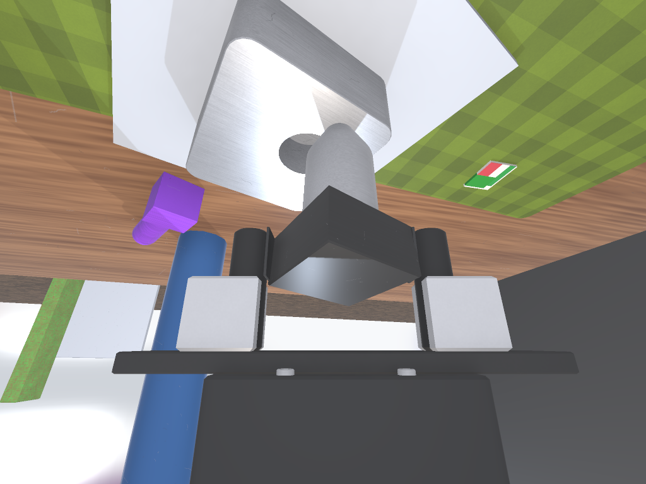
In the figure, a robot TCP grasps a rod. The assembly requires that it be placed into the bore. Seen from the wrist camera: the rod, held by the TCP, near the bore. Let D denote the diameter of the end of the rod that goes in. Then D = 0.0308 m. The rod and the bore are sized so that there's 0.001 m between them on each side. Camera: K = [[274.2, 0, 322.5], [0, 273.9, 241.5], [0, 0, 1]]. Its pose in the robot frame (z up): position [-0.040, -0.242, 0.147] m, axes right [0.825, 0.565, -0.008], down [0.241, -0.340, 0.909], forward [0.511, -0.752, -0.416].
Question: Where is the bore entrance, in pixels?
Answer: [308, 155]
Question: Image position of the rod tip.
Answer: [338, 136]
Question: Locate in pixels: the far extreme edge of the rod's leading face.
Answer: [338, 149]
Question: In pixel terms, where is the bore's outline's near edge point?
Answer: [306, 133]
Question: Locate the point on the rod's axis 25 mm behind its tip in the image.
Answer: [339, 172]
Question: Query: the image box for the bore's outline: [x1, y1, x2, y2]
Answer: [278, 133, 337, 174]
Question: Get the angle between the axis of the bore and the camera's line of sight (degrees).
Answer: 48.1
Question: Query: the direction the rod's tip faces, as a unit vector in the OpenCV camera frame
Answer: [0.02, -0.85, 0.53]
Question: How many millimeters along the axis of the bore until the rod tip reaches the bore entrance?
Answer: 2.1 mm
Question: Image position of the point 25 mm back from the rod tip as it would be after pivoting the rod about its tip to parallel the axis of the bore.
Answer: [339, 177]
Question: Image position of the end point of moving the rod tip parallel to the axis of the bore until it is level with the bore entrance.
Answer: [338, 133]
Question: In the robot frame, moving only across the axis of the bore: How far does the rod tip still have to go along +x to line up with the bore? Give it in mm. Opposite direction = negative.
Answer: -4.3
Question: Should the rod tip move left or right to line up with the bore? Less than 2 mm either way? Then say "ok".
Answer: Left
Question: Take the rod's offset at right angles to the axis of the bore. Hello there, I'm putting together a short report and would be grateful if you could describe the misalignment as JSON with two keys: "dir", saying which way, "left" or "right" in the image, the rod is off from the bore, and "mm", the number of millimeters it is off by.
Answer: {"dir": "right", "mm": 16.1}
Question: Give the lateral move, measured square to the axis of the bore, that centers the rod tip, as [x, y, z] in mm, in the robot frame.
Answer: [-4.3, -22.6, 0.0]
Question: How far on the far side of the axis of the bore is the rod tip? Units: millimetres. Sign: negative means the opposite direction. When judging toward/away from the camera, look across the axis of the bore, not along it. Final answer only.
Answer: -16.4
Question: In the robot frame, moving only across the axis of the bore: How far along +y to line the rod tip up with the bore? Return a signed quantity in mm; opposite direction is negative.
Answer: -22.6
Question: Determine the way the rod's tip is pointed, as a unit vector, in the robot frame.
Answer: [0.08, -0.10, -0.99]
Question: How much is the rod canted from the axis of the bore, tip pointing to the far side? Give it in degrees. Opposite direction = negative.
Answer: +7.3
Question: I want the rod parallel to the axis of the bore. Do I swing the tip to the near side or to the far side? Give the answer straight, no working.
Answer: Near side
